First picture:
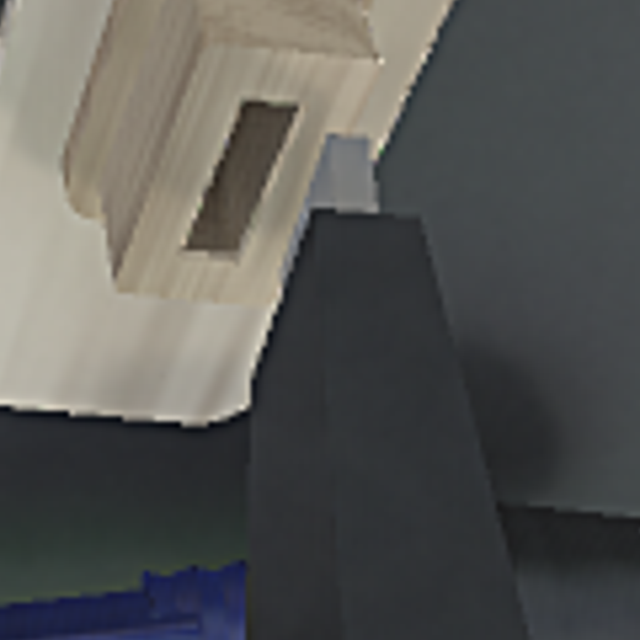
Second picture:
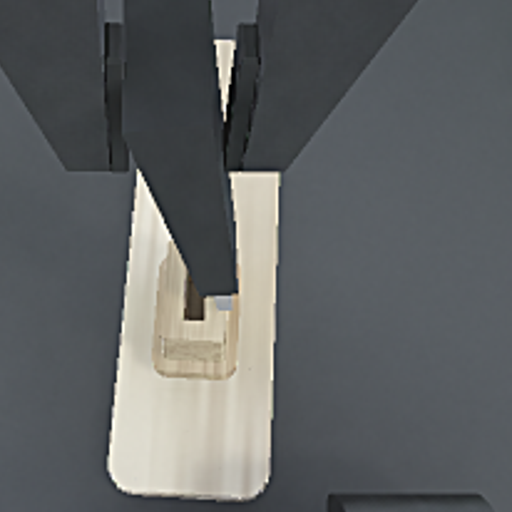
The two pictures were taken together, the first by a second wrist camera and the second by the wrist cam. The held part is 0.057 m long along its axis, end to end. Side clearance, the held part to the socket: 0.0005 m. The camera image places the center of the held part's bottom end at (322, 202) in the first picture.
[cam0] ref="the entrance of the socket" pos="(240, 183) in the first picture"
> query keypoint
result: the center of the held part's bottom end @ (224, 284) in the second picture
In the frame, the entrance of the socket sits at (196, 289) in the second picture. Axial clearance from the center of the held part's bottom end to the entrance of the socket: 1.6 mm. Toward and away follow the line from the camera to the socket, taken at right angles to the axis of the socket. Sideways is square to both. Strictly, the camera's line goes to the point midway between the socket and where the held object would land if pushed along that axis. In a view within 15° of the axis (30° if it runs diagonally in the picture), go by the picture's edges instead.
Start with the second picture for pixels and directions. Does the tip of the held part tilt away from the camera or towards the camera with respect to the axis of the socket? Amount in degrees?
0°

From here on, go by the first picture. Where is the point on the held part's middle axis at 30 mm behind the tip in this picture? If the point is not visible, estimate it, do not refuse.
(358, 578)

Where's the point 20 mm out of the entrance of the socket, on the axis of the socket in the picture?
(295, 419)

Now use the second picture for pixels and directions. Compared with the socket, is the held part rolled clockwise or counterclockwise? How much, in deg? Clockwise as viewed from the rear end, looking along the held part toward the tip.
Counterclockwise, 5°

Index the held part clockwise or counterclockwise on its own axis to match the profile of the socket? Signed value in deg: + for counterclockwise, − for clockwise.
-5

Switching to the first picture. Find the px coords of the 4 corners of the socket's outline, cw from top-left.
(244, 103), (301, 108), (236, 258), (184, 252)

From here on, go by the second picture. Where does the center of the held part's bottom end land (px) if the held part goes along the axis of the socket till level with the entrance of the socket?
(224, 288)

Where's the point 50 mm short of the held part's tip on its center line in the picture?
(176, 92)

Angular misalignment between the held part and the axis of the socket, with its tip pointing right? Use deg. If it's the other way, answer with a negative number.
6

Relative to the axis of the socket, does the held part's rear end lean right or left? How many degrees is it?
Left, 6°

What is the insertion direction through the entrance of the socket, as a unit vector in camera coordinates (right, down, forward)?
[0.05, 0.40, 0.92]

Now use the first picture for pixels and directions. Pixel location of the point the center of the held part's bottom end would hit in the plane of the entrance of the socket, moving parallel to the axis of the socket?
(318, 185)

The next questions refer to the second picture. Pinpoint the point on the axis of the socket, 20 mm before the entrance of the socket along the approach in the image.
(192, 230)

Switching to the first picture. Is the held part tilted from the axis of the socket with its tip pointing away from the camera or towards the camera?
Away

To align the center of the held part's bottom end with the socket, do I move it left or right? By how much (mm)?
Left, 4 mm

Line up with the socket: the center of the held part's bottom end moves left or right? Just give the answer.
Left
